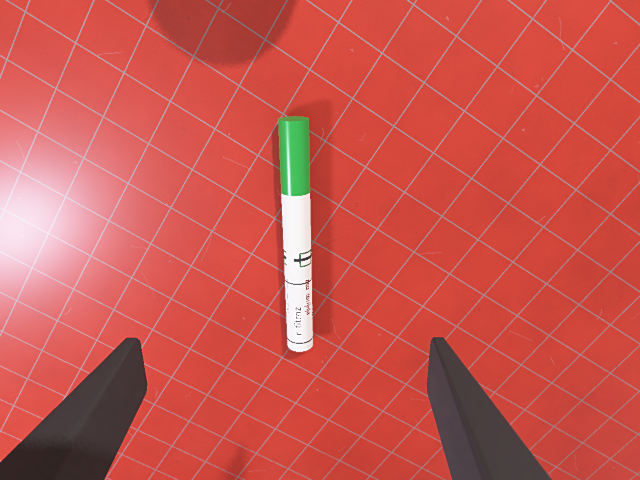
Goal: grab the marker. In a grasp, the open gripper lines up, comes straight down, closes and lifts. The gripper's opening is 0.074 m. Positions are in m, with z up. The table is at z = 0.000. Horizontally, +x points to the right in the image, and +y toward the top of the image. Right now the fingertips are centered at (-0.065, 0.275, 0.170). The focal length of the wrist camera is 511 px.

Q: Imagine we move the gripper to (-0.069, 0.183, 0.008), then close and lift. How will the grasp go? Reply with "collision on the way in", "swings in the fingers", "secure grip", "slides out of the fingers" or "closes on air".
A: secure grip

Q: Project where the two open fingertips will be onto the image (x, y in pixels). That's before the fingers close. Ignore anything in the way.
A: (240, 328) and (359, 328)

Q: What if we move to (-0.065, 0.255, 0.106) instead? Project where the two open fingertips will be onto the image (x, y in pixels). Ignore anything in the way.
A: (203, 304) and (393, 304)

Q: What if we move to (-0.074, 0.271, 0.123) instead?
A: (162, 289) and (375, 288)

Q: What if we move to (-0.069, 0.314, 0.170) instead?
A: (102, 220) and (422, 219)
